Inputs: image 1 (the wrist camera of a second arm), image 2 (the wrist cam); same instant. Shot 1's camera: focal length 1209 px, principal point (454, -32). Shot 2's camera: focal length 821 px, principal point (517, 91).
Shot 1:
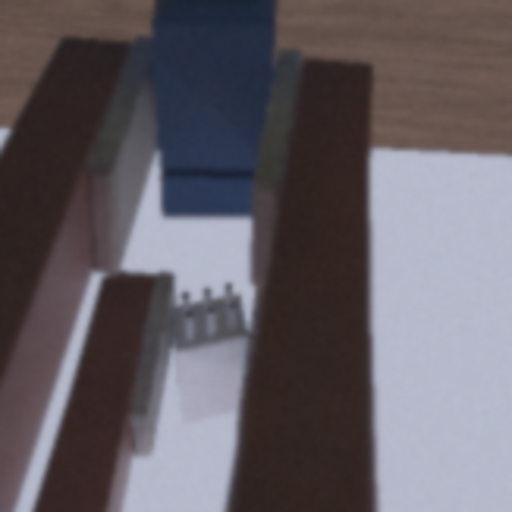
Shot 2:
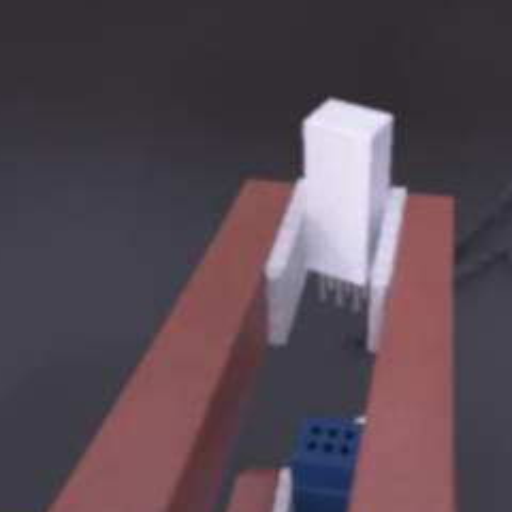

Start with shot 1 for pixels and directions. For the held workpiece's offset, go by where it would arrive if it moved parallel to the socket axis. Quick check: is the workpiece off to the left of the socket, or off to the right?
It's off to the left.

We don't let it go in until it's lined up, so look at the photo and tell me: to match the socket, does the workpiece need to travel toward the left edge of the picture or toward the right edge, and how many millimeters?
Toward the right edge, 1.0 mm

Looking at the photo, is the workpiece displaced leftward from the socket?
Yes

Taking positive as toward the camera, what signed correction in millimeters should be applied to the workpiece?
+4.2 mm

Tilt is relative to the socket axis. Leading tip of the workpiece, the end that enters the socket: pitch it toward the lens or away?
Away

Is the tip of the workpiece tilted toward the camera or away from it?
toward

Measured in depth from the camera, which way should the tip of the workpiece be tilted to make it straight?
Away from the camera
